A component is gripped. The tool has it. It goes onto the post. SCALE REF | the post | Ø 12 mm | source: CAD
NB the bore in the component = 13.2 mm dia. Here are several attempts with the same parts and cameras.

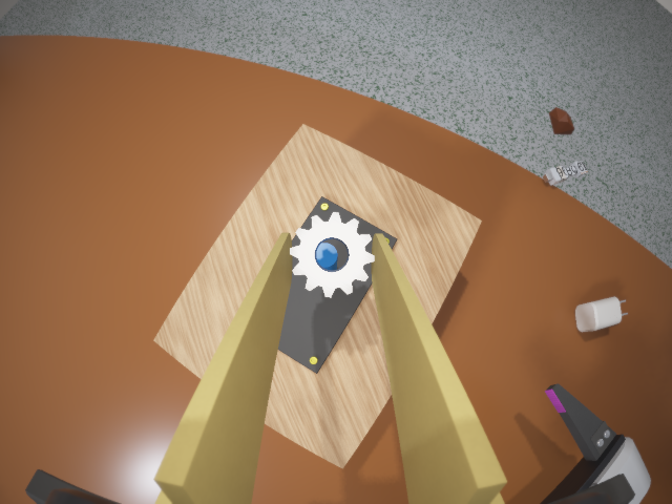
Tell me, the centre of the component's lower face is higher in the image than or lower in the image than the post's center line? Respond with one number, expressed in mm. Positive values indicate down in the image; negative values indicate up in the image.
3.9

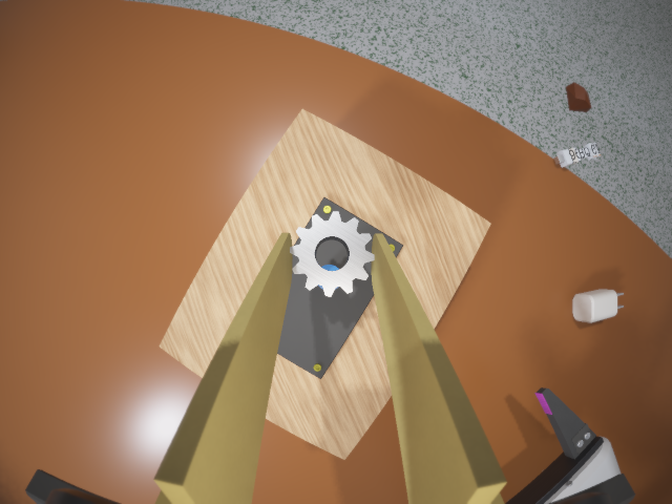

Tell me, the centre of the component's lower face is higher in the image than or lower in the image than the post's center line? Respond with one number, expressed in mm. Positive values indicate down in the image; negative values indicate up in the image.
-9.7

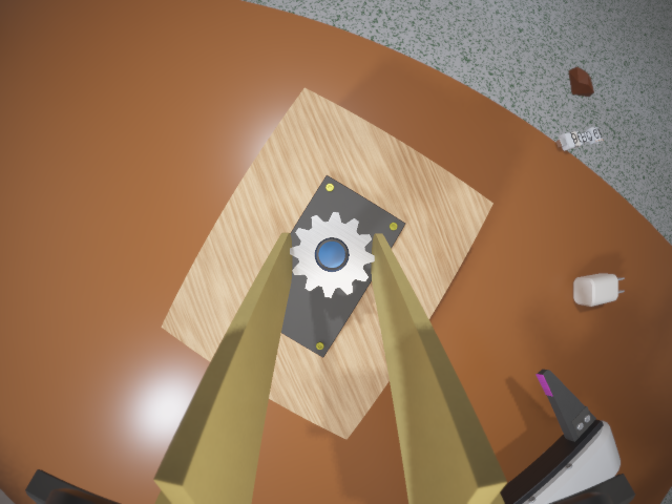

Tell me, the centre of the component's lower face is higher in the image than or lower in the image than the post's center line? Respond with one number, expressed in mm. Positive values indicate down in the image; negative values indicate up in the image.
0.0

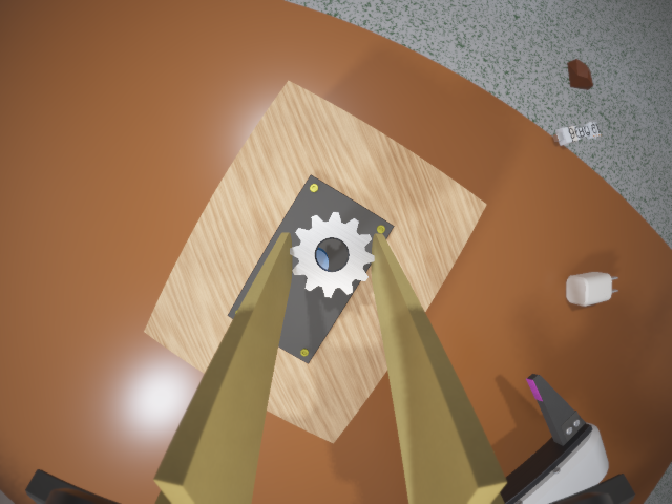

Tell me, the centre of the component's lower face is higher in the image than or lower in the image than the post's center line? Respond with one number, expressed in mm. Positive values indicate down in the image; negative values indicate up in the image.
-3.9

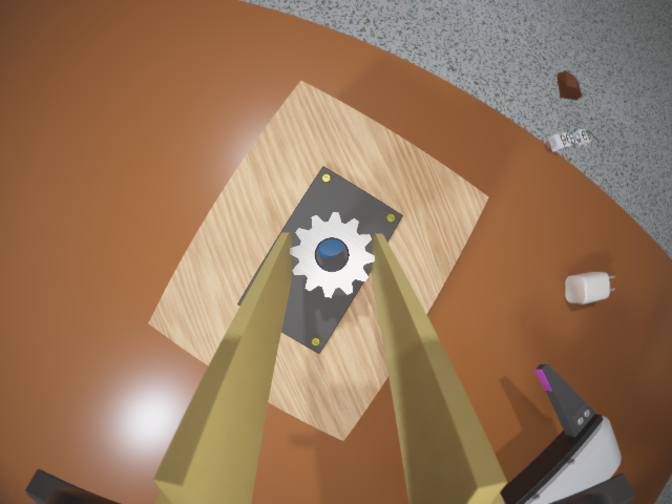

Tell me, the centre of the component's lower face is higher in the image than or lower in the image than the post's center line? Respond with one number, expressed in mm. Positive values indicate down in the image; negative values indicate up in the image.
5.6

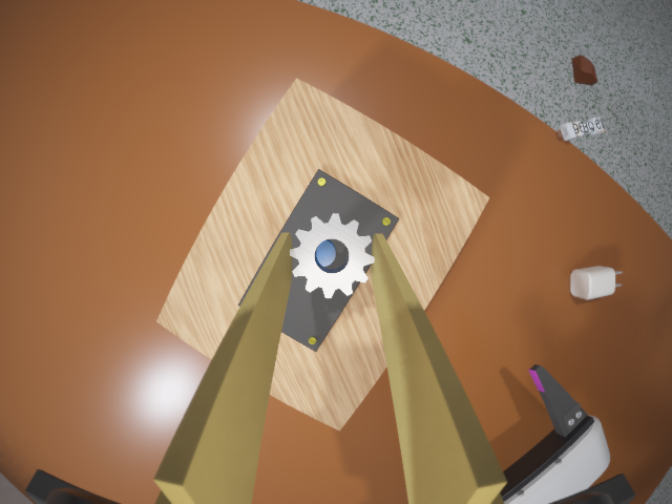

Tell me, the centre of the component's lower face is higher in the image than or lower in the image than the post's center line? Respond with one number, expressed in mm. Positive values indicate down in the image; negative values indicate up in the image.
-0.6
